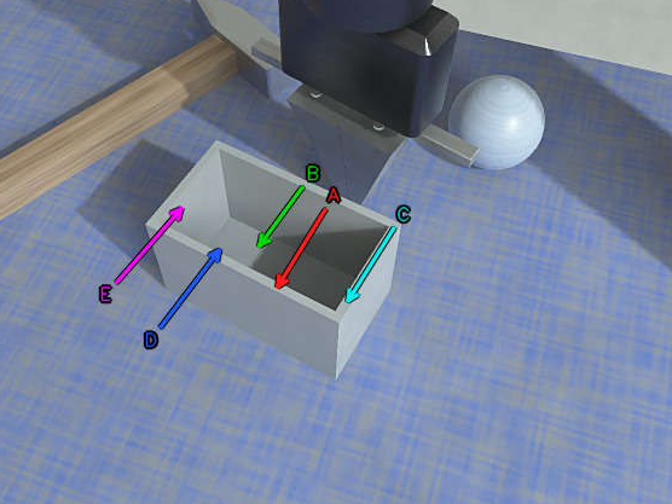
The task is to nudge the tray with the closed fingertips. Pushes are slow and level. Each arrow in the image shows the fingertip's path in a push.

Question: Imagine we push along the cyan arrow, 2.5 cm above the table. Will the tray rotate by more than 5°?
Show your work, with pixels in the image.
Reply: The push goes from (393, 228) to (348, 300).
In the image, it goes mostly down.
The center of mass is at (276, 264).
The push's line passes right of the center of mass.
Pushing down, right of the center of mass, turns it clockwise.
Answer: Yes.
